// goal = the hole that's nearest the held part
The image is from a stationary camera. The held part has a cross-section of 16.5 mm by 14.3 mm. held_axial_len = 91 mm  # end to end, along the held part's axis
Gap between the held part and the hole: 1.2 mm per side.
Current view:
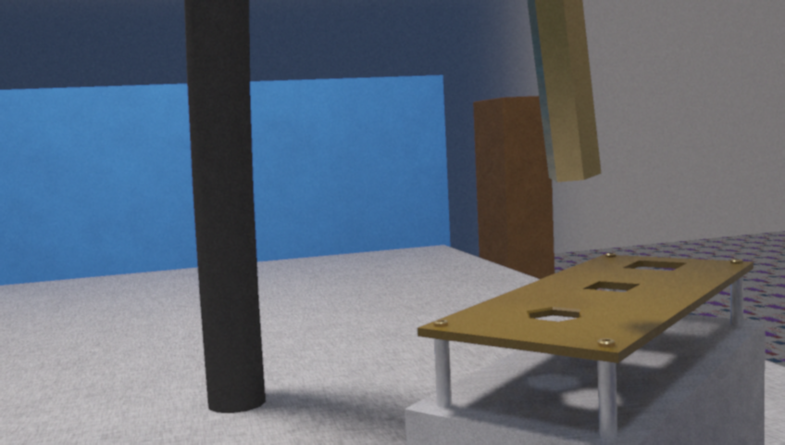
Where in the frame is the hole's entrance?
[555, 313]

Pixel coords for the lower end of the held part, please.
[574, 175]

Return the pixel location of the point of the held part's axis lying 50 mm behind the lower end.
[556, 14]

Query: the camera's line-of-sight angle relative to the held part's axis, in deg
78°

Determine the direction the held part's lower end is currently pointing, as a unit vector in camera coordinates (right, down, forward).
[0.17, 0.95, 0.25]

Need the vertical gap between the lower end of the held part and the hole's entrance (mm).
45.4 mm

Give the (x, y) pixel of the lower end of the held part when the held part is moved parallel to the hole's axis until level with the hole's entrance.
[578, 316]

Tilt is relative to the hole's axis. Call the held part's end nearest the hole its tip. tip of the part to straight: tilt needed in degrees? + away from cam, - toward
-9°

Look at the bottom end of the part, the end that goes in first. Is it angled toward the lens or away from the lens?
away

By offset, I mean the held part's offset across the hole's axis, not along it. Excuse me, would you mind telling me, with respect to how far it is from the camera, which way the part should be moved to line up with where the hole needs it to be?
Farther from the camera

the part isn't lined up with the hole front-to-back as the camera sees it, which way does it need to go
back, away from the camera

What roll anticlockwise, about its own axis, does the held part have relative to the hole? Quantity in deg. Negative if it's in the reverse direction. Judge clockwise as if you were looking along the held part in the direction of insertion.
12

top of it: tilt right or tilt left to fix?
right

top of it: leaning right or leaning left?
left
